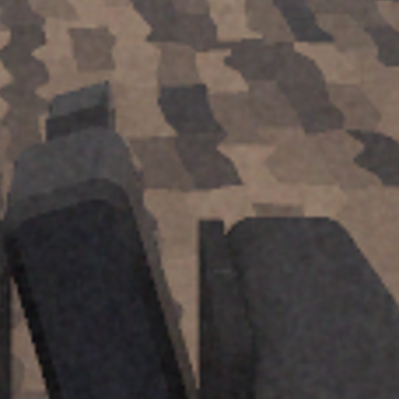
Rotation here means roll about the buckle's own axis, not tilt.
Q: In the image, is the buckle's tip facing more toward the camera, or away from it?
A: away
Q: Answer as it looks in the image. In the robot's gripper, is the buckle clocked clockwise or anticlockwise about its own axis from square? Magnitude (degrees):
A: anticlockwise, 16°
